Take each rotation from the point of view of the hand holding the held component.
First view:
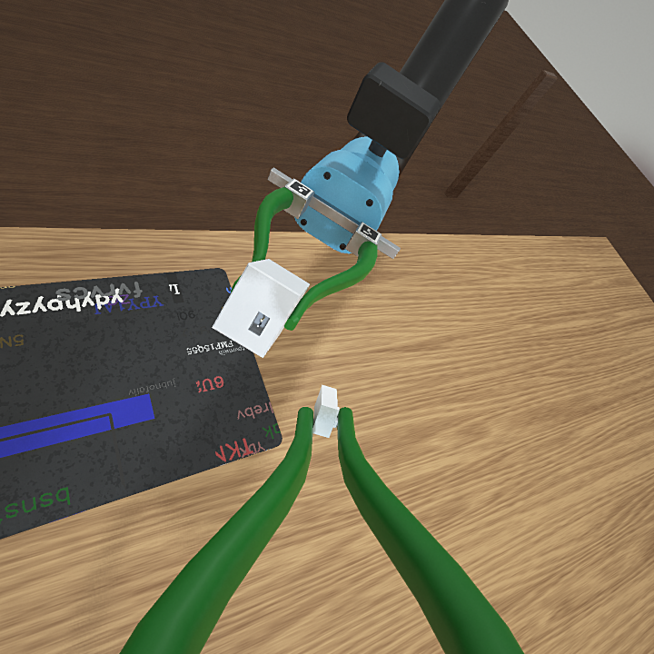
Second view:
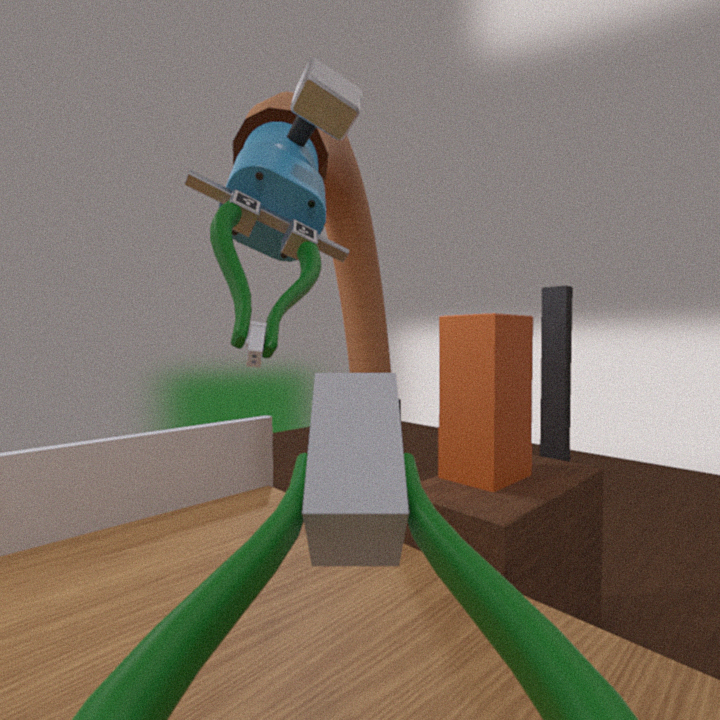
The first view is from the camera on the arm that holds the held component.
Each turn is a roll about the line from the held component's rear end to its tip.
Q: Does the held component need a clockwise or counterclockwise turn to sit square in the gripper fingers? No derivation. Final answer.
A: counterclockwise
